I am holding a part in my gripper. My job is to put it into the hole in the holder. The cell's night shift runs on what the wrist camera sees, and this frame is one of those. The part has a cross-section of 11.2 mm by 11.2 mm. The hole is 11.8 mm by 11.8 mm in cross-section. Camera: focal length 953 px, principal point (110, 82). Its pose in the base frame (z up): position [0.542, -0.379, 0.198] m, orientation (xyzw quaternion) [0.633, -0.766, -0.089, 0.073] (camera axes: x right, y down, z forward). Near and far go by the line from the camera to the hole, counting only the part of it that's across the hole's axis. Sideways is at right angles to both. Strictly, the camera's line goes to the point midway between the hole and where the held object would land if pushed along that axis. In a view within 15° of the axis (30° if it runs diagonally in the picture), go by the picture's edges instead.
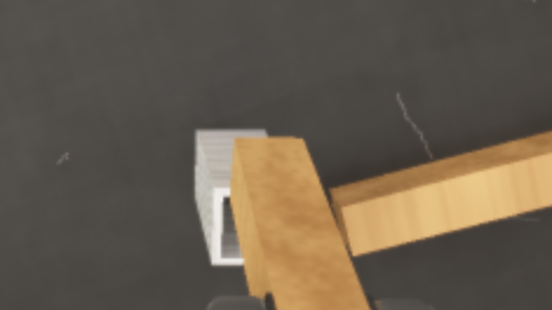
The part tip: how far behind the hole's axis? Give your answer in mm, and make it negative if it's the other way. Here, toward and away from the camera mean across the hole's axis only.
-13.2

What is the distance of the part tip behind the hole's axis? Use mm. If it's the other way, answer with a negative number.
-13.2

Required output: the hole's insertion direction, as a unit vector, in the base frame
[0.00, 0.00, -1.00]
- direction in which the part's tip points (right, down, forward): [0.01, -0.40, 0.92]

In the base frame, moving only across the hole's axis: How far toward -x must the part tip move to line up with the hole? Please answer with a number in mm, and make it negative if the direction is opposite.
+14.1
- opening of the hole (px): (254, 227)

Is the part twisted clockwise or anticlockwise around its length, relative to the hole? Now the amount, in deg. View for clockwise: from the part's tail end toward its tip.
clockwise, 0.6°
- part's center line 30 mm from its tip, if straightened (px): (300, 237)
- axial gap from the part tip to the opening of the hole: 9.5 mm

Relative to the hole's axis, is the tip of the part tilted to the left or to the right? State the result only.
right
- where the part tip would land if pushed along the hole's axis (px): (256, 150)
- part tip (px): (265, 167)

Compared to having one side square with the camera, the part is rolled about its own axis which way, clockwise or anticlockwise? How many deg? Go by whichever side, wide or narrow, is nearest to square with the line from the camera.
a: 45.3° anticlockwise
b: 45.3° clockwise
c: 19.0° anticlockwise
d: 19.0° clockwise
d

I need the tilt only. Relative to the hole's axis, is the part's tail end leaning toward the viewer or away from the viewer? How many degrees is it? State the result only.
away, 9.3°

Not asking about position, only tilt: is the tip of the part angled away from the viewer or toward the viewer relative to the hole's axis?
toward

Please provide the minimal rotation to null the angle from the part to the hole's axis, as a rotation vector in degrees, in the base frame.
[2, 10, 0]
